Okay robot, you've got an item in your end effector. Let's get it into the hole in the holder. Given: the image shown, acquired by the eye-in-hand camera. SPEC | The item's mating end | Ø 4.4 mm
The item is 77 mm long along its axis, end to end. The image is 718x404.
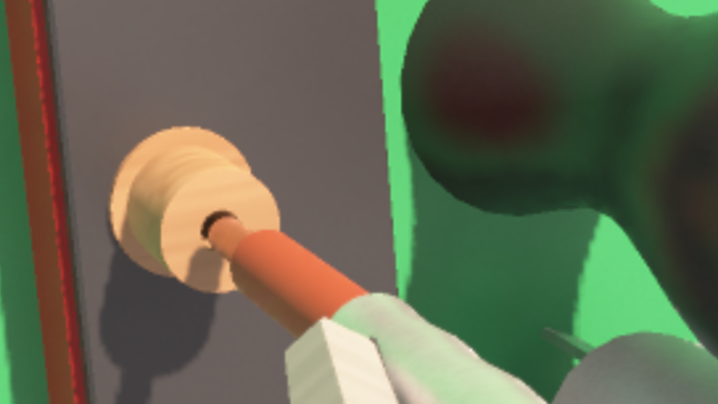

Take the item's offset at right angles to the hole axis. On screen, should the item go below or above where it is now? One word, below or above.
below
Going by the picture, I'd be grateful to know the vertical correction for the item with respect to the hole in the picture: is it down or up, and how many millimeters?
Down, 1 mm
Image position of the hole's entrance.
(220, 231)
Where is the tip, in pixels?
(225, 235)
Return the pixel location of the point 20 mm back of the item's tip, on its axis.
(303, 294)
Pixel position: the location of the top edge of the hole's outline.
(221, 212)
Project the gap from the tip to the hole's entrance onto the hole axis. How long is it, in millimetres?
3 mm
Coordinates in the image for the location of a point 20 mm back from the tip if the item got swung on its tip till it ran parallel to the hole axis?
(303, 294)
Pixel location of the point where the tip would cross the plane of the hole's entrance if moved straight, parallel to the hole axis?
(214, 226)
